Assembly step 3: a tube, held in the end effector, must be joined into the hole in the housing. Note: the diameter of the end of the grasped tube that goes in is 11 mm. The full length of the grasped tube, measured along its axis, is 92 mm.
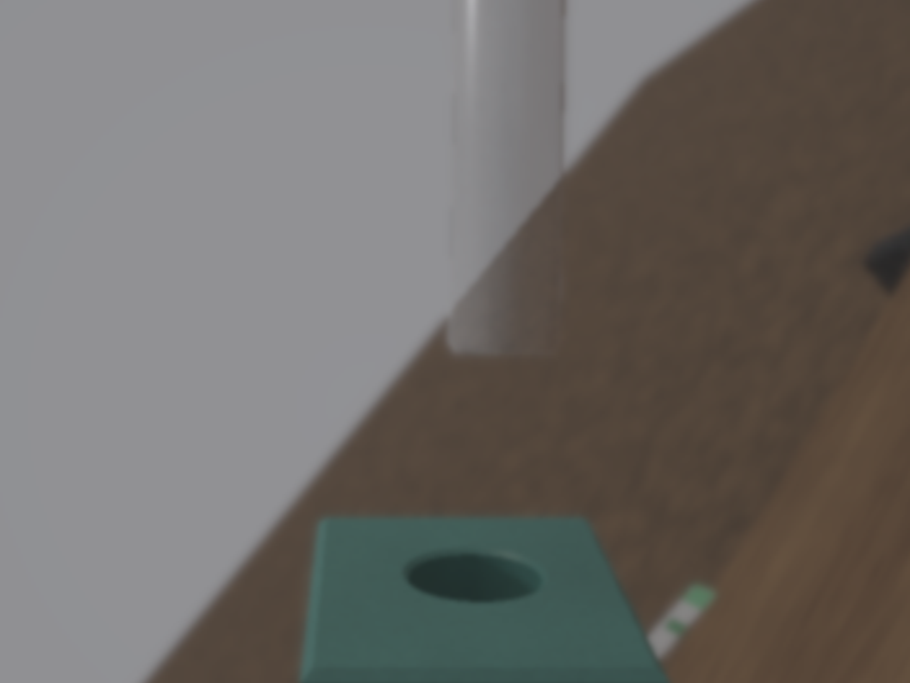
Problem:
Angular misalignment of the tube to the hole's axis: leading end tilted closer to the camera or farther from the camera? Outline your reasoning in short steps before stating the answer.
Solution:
If it were straight, the tube would be seen about 78° from end-on
It's seen about 91° from end-on
Its rear end leans 91 - 78 = 13° farther from the camera, so its leading end points closer to the camera
Answer: Closer

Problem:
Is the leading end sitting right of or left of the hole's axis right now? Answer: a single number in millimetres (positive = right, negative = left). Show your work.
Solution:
Leading end at (504, 353), hole at (474, 573)
Gap along the axis ≈ 25.2 mm
Pushed straight in, it lands at (497, 592)
Its miss has a component of 23.5 px right
Scale that way ≈ 9.56 px/mm
Offset = 23.5 / 9.56 = 2.5 mm
Answer: 2.5

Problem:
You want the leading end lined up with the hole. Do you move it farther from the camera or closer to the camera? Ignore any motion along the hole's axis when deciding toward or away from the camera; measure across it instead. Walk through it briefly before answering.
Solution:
Leading end at (504, 353), hole at (474, 573)
Gap along the axis ≈ 25.2 mm
Pushed straight in, it lands at (497, 592)
Its miss has a component of 18.3 px closer to the camera
Scale that way ≈ 3.65 px/mm
Offset = 18.3 / 3.65 = 5.0 mm
Answer: Farther
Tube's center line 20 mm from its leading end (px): (507, 148)
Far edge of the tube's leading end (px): (504, 354)
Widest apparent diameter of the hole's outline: 135 px
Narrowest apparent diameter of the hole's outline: 51 px
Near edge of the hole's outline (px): (473, 600)
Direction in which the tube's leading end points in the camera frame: [-0.01, 1.00, 0.02]
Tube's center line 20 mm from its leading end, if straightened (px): (510, 145)
